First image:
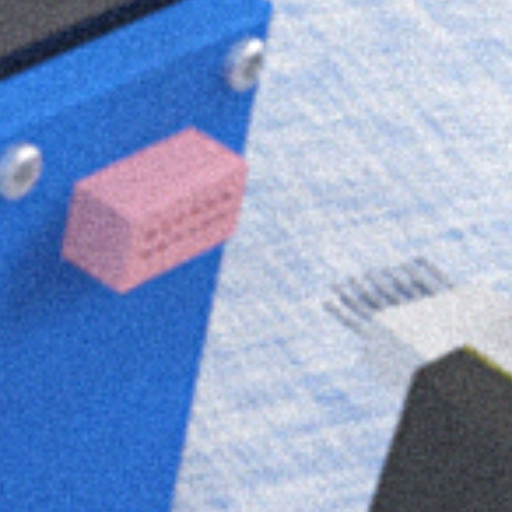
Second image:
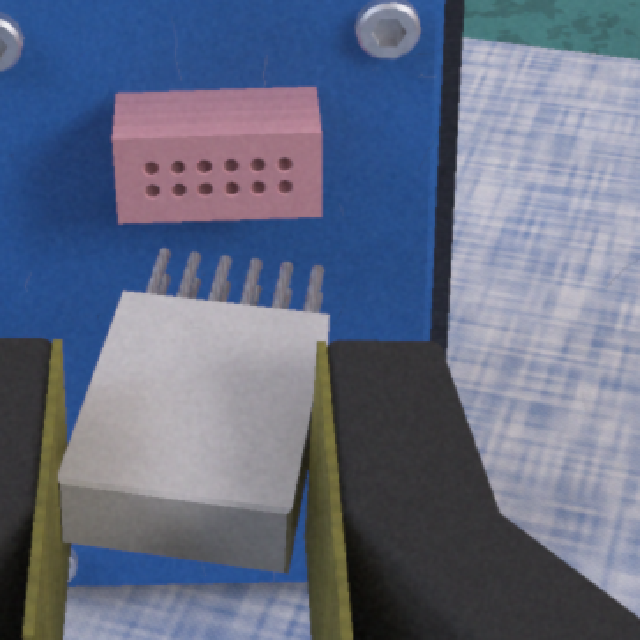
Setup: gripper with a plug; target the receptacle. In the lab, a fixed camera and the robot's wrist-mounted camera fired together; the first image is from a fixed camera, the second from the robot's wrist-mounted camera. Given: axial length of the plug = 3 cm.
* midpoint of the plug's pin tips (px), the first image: (372,281)
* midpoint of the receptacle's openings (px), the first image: (186,227)
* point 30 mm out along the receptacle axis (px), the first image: (396,357)
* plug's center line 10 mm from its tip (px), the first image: (434,331)
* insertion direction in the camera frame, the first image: [-0.71, -0.46, 0.53]
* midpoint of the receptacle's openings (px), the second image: (218,178)
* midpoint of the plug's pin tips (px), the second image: (240,274)
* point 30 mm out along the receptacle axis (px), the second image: (220,375)
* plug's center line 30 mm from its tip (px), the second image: (172,527)
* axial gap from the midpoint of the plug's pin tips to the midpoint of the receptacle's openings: 23.8 mm
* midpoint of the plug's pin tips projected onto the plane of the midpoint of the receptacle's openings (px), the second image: (236,127)
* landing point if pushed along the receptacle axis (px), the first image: (205,180)
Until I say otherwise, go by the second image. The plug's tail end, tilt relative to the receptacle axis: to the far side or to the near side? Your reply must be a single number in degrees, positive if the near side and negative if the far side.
0
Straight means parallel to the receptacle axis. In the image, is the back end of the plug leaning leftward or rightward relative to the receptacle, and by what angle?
Leftward, 10°
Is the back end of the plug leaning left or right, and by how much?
Left, 10°
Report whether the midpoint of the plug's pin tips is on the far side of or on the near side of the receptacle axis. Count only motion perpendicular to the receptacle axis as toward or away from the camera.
near side
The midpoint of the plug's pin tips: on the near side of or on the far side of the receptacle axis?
near side
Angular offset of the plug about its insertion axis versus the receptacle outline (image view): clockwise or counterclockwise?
clockwise
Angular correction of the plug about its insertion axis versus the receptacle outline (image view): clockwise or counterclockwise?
counterclockwise
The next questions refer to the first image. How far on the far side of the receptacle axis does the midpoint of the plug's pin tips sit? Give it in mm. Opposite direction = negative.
-1.9
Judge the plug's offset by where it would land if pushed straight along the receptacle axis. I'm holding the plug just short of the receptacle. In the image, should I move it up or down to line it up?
down
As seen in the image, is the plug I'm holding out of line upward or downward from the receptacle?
upward
